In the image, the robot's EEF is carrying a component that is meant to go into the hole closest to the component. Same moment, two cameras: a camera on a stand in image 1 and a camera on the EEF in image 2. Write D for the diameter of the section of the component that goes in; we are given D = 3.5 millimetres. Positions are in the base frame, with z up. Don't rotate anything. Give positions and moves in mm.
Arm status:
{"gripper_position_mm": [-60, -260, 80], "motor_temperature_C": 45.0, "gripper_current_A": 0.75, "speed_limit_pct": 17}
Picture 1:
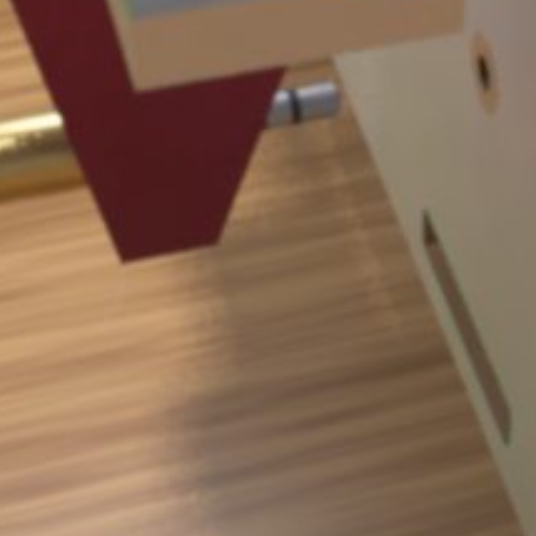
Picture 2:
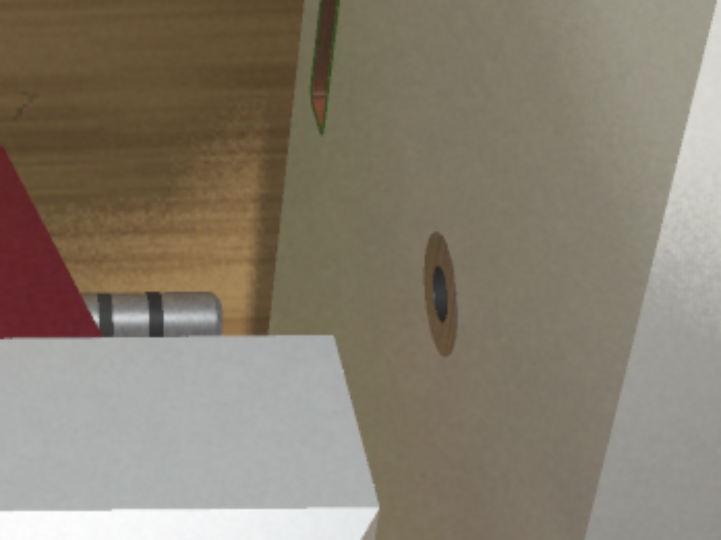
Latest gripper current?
0.75 A
